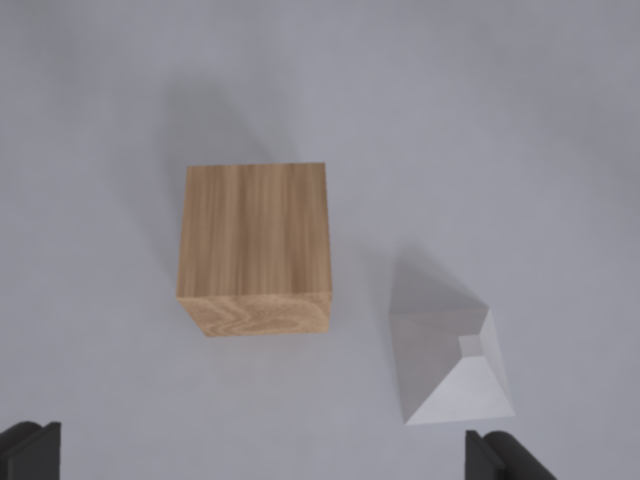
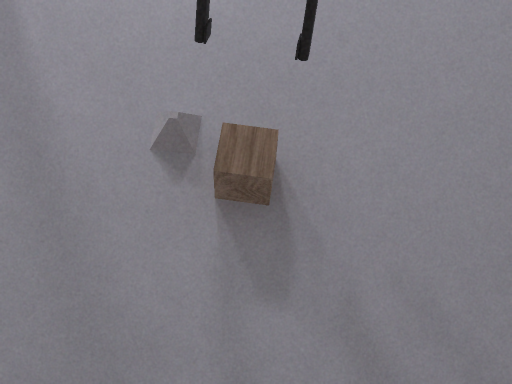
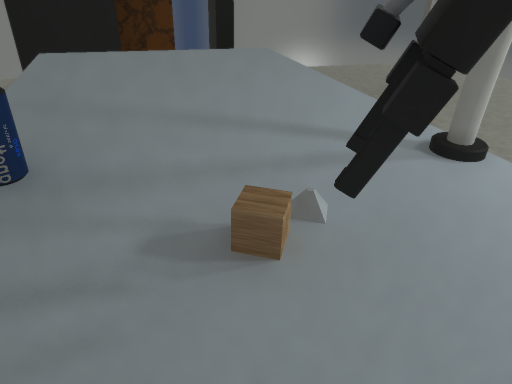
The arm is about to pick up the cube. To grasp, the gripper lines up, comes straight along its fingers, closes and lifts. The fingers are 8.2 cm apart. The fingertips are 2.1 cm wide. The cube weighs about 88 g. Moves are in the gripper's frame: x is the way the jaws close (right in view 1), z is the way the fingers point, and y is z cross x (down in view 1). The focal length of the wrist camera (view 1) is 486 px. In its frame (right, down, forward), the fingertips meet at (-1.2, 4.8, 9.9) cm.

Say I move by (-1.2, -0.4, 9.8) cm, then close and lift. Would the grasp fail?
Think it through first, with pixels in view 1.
Open fingertips: (158, 347) and (360, 352)
Their height above the table: 1.1 cm
Way in: clear.
The fingers overlap it by 0.5 cm from their tips.
They meet a corner or a slope.
That's too steep for friction to hold.
Answer: Yes.

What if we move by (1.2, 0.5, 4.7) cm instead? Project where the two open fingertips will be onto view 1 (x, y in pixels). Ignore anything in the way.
(183, 416) and (456, 421)

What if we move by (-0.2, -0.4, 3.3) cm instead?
(119, 399) and (420, 405)
